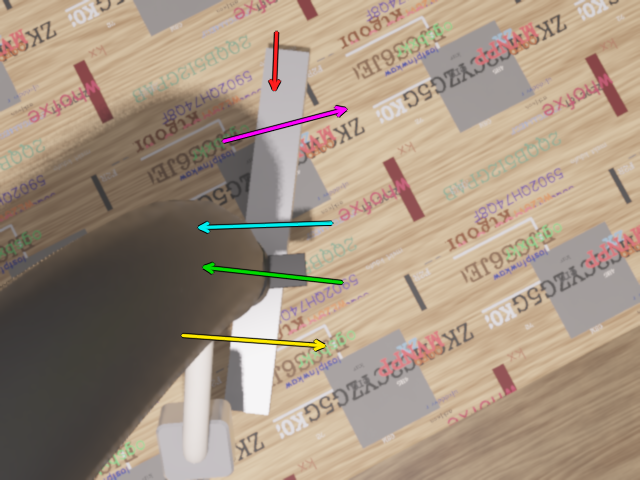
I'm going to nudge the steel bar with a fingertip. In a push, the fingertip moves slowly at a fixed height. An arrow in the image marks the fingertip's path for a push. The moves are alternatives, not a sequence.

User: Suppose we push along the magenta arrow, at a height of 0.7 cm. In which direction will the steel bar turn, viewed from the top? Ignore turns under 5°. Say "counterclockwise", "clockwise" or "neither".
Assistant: clockwise

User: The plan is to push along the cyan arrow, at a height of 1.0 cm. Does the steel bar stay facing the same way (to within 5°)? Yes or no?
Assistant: No

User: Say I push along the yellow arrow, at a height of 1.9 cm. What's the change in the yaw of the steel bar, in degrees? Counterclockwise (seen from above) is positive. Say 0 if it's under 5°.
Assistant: 27
